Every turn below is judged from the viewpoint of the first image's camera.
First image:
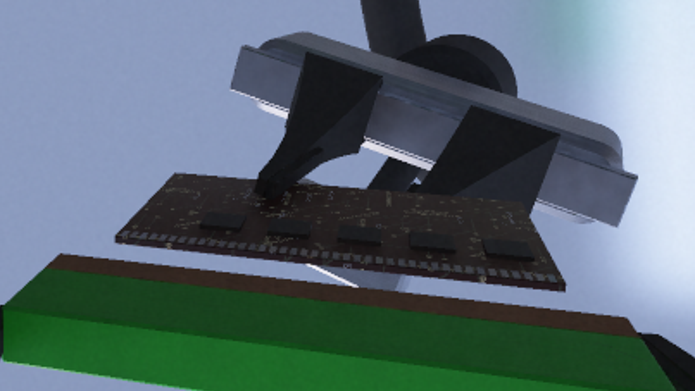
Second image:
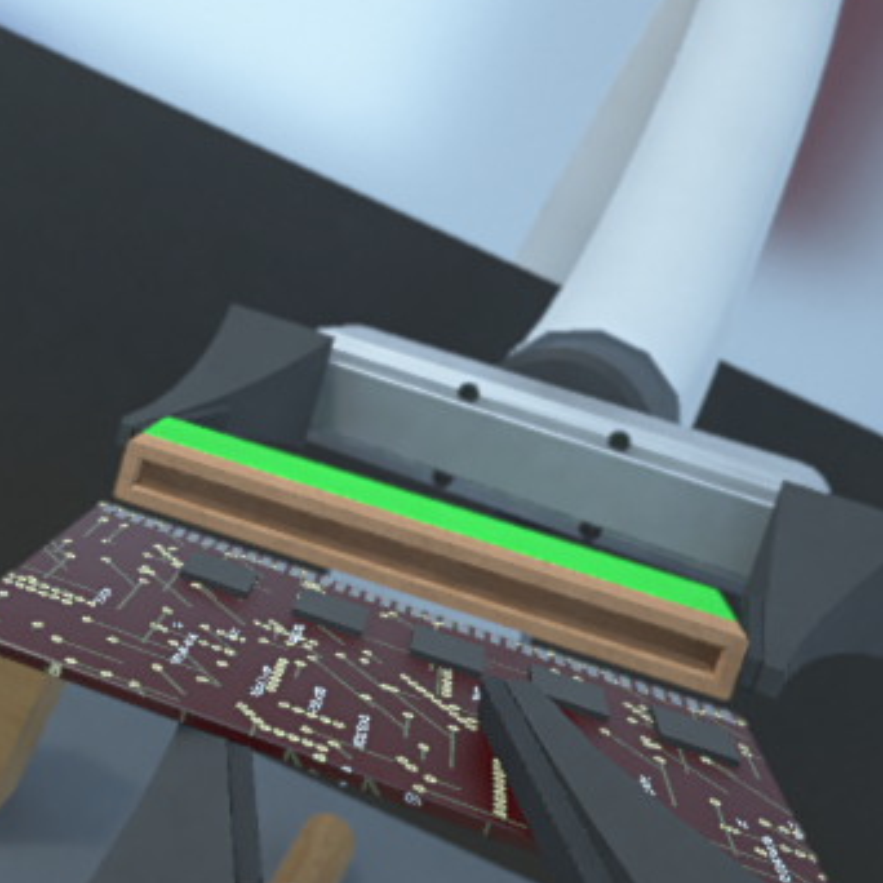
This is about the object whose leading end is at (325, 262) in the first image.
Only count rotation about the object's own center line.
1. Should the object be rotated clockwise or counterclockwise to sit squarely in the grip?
clockwise

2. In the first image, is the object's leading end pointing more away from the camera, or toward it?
toward
